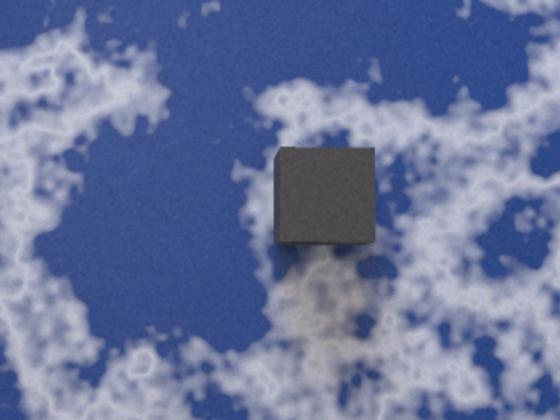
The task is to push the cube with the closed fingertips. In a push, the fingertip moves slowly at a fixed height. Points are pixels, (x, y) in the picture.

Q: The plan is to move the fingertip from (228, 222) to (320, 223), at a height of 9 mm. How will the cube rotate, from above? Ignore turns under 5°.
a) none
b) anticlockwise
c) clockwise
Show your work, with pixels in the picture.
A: In the picture, it goes mostly right.
The center of mass is at (321, 198).
The push's line passes below the center of mass.
Pushing right, below the center of mass, turns it counterclockwise.
Answer: b
